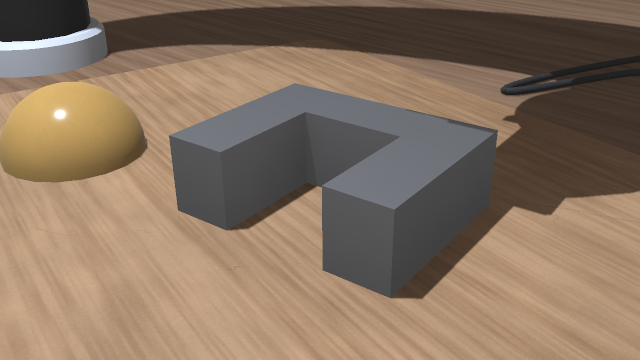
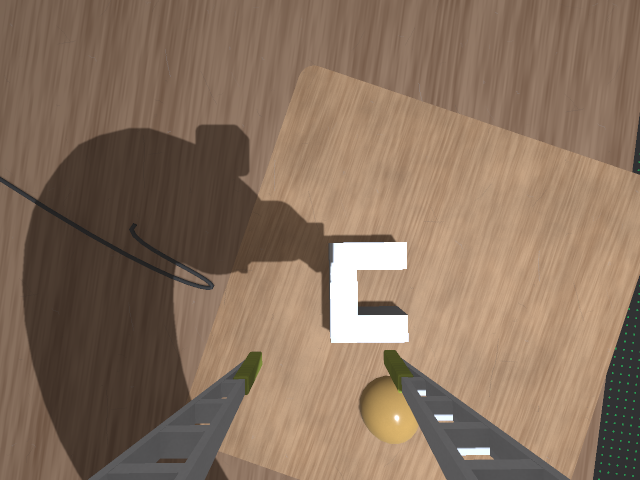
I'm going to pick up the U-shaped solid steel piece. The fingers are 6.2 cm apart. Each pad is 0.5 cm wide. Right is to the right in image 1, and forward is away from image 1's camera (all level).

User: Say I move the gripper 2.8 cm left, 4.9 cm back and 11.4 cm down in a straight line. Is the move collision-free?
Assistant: No.
